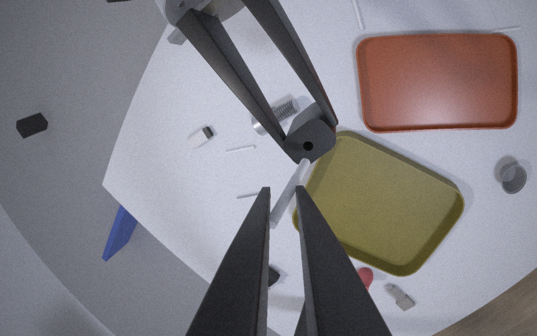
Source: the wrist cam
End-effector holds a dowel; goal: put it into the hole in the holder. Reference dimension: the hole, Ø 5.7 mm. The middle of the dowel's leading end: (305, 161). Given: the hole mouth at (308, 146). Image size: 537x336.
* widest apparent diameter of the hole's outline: 11 px
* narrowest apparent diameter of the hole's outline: 10 px
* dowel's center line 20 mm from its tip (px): (293, 184)
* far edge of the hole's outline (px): (307, 150)
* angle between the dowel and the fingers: 24.9°
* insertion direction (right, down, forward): [0.21, -0.47, 0.86]
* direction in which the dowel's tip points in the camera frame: [0.39, -0.54, 0.75]
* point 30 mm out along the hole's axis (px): (302, 172)
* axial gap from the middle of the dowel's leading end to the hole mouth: 1.19 cm
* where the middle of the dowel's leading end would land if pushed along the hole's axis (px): (307, 152)
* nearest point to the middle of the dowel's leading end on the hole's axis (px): (306, 155)

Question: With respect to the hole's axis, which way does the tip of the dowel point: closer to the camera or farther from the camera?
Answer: closer

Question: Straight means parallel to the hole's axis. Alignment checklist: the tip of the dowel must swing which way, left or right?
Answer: left

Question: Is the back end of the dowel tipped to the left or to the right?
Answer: left

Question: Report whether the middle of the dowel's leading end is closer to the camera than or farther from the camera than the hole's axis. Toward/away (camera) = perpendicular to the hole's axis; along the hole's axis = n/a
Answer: farther

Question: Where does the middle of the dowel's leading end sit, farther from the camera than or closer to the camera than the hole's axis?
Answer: farther
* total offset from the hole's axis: 0.36 cm
